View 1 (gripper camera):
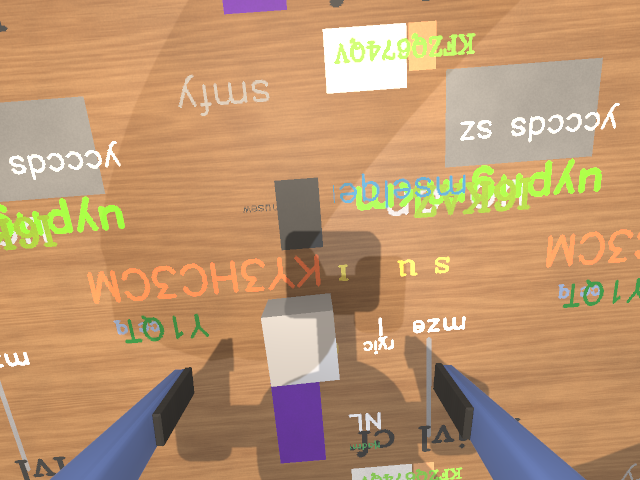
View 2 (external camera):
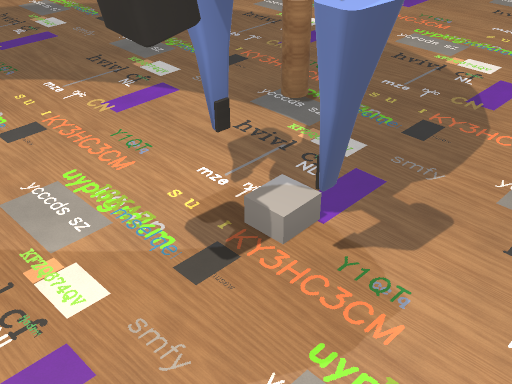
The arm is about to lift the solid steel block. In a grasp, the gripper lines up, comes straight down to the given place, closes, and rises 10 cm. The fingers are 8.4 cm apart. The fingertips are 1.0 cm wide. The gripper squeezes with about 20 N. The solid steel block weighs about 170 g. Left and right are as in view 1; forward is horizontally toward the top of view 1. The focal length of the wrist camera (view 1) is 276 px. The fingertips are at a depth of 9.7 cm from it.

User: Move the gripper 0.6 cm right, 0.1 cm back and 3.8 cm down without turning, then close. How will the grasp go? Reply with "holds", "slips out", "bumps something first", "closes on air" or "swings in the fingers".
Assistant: holds
